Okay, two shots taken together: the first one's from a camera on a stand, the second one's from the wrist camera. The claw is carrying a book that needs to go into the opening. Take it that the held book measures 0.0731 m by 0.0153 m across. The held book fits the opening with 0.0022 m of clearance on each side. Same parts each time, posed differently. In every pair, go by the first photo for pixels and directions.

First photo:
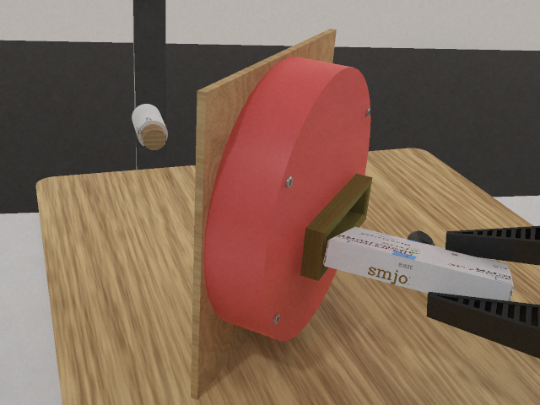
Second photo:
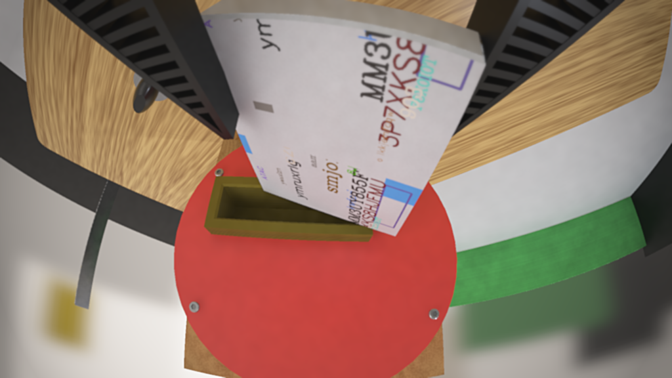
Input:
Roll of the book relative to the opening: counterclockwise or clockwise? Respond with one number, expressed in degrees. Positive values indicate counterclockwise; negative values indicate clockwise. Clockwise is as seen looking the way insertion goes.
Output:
-20.8
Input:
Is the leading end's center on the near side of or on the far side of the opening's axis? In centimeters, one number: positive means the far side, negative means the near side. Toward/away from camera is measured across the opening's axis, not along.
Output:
-2.0
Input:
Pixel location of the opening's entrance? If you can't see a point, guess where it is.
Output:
[347, 225]

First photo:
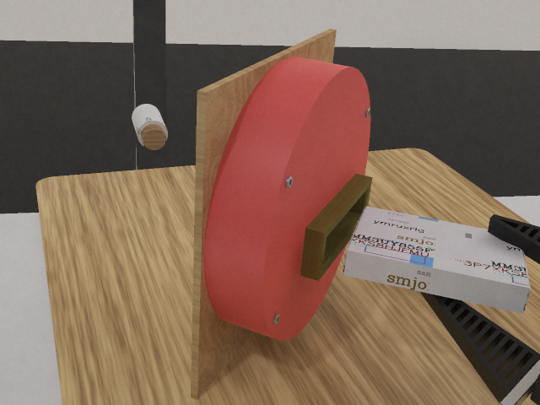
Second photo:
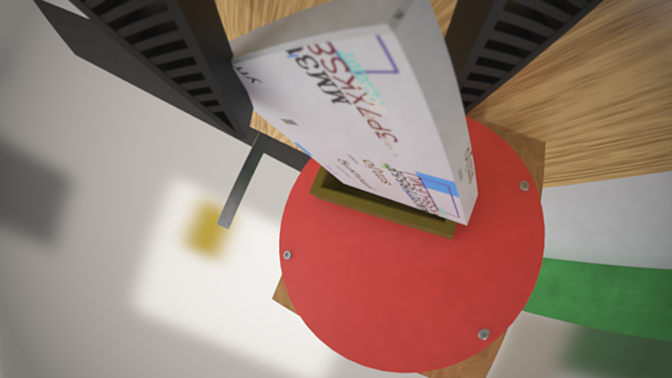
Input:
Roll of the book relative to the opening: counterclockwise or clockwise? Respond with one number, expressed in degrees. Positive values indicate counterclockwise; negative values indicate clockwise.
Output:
-5.6
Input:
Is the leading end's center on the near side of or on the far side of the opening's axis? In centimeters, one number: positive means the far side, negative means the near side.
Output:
-1.4
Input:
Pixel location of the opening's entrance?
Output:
[347, 225]

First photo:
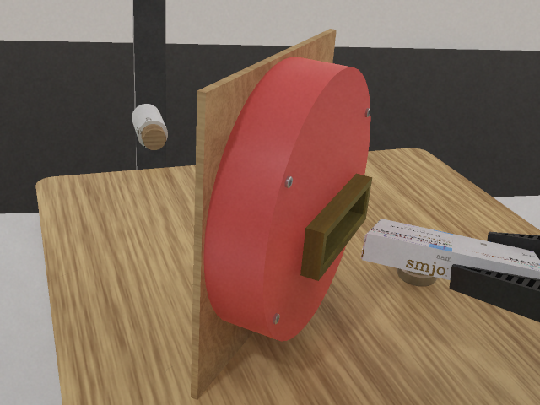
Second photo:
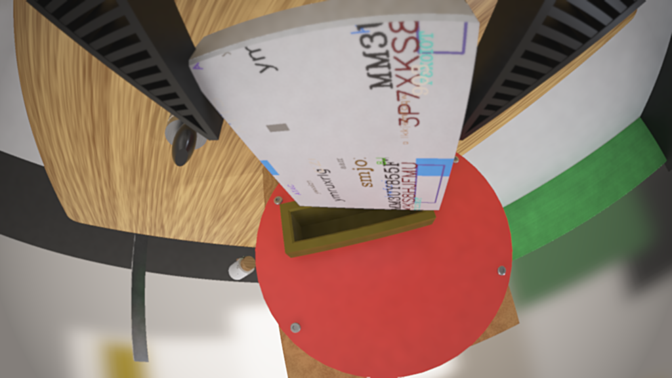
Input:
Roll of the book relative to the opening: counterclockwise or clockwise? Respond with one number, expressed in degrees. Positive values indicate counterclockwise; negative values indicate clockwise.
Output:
-19.6
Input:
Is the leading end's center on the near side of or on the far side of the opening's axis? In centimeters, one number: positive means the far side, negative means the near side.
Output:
-0.7
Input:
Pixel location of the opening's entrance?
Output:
[347, 225]

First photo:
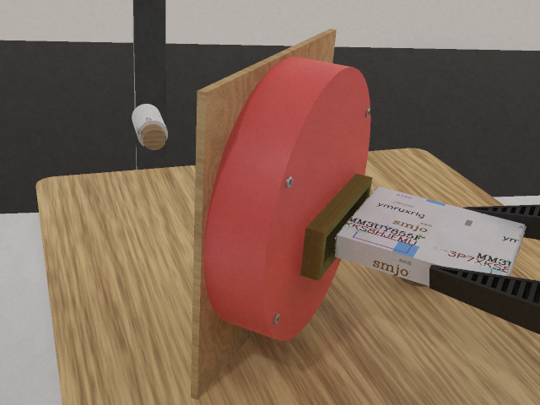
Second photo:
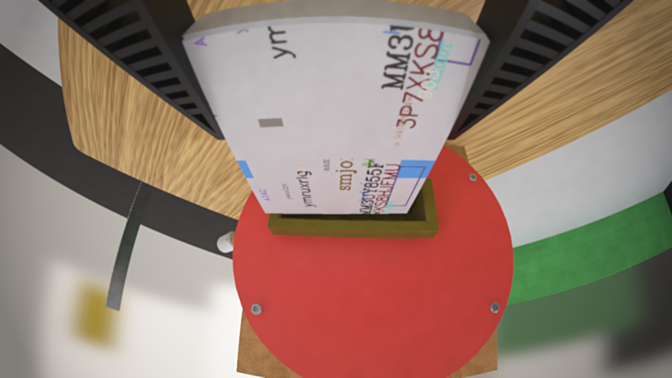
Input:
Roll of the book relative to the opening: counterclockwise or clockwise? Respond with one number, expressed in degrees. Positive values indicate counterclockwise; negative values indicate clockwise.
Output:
2.6
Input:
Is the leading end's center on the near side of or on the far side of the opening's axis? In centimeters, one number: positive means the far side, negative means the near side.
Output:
0.8
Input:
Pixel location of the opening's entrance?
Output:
[347, 225]

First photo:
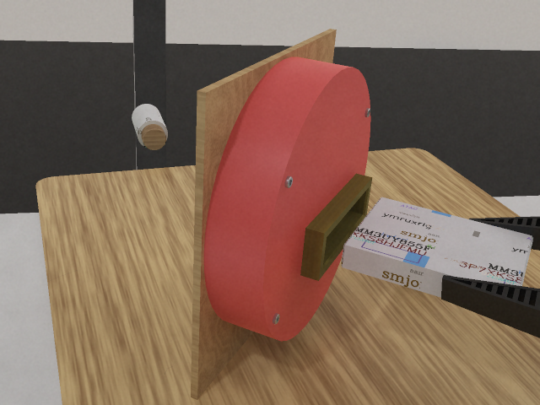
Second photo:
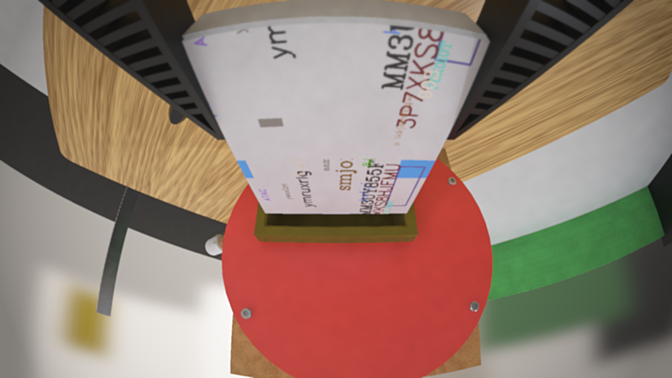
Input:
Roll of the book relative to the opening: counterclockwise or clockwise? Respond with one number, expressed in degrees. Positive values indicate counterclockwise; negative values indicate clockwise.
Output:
0.0
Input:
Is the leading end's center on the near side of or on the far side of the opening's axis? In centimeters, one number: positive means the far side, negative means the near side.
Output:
0.0
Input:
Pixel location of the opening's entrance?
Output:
[347, 225]

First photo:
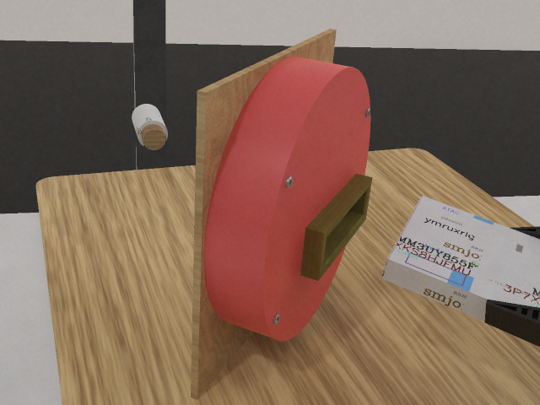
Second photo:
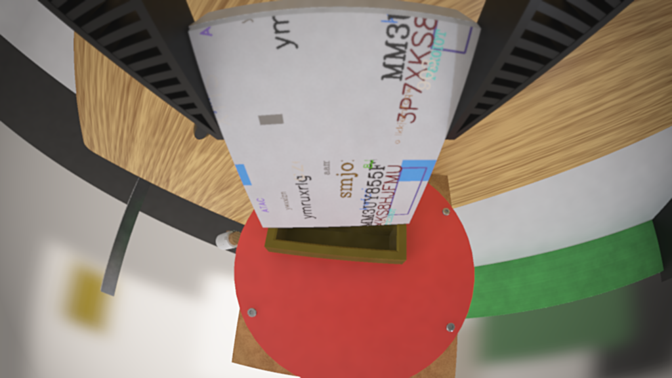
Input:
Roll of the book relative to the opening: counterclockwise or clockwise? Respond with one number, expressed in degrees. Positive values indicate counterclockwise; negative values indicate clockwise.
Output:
7.5
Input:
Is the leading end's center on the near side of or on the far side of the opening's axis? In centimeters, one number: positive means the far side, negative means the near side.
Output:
-0.2
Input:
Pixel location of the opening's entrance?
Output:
[347, 225]
